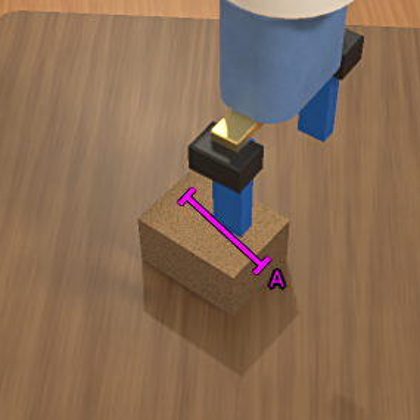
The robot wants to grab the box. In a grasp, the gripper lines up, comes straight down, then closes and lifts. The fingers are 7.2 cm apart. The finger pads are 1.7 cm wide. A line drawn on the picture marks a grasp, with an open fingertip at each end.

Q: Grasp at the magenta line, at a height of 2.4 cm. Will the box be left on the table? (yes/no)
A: yes
